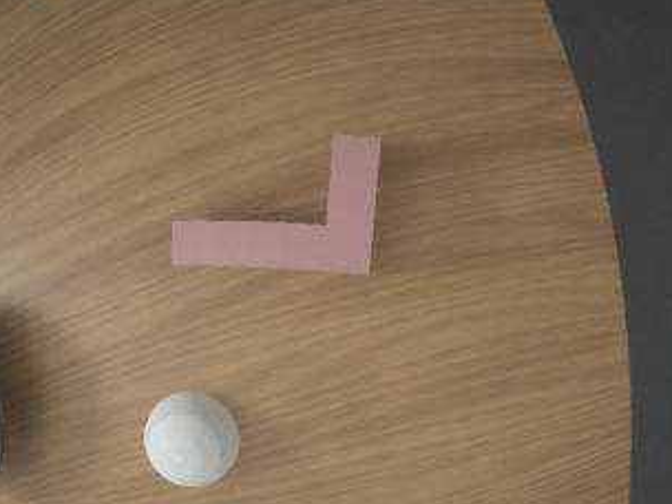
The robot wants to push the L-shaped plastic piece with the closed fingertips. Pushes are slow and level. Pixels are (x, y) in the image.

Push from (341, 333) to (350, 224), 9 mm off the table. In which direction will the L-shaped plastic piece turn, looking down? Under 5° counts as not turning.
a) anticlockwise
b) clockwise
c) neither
a

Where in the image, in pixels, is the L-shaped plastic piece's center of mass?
(297, 225)
